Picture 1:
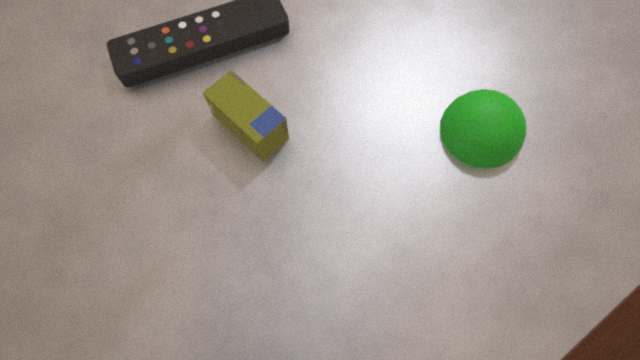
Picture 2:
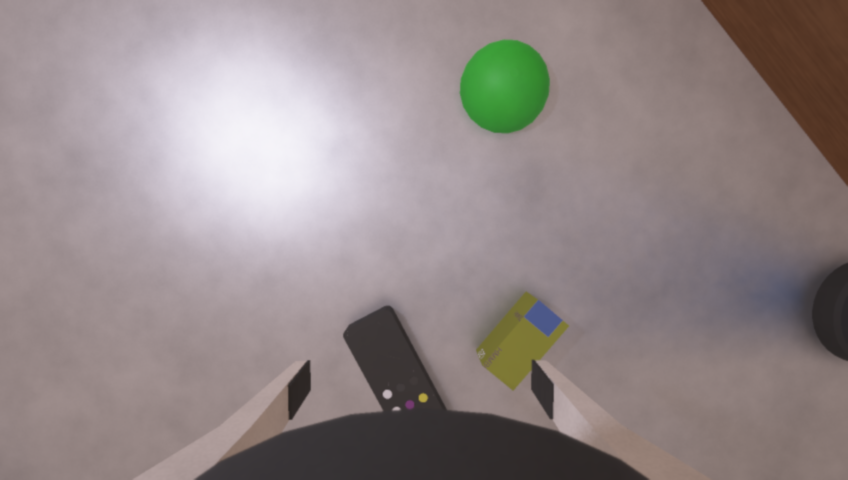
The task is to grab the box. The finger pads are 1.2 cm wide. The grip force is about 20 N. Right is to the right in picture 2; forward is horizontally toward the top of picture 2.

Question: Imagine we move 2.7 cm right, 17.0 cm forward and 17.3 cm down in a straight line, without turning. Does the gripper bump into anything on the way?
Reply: Yes.
